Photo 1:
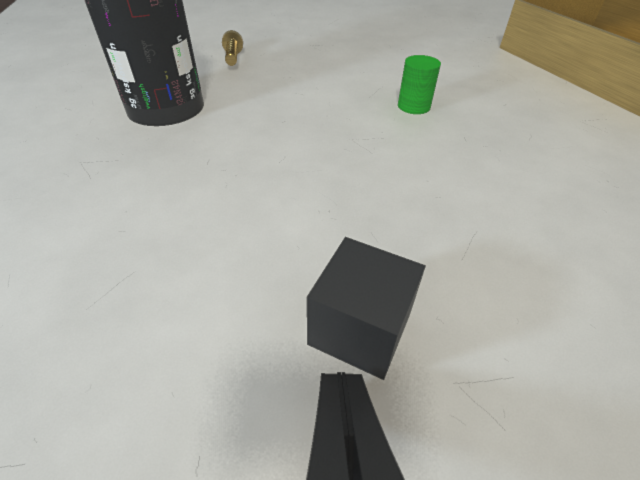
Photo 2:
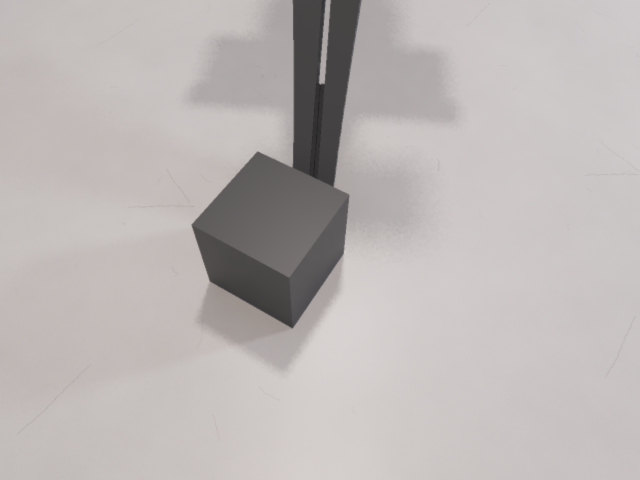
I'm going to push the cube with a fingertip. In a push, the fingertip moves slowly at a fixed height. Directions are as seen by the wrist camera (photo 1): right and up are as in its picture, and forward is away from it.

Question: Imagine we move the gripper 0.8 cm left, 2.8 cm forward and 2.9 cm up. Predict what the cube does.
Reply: It slides, and turns clockwise by about 35° (seen from above).

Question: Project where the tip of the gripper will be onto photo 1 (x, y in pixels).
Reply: (321, 310)

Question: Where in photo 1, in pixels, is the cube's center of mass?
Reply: (364, 306)

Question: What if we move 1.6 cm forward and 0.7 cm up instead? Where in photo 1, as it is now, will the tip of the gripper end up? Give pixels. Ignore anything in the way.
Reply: (338, 362)
